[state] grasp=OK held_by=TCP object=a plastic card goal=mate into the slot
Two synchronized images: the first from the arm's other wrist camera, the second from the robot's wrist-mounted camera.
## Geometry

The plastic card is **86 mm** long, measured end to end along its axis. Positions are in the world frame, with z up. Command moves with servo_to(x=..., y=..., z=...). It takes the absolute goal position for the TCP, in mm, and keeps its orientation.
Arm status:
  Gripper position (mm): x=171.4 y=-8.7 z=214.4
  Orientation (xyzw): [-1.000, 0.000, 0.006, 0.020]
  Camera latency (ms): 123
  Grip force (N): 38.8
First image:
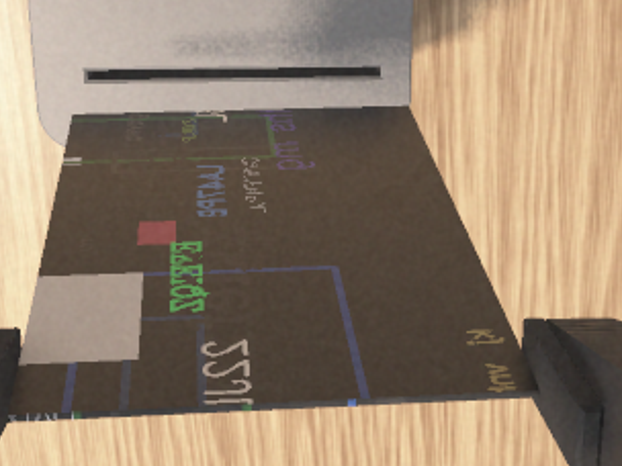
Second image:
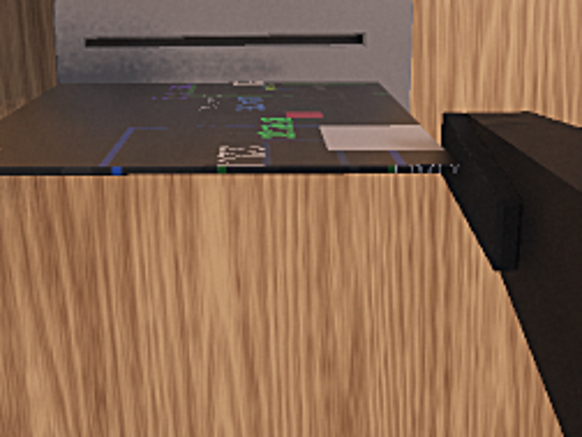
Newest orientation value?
[-1.000, 0.000, 0.006, 0.020]
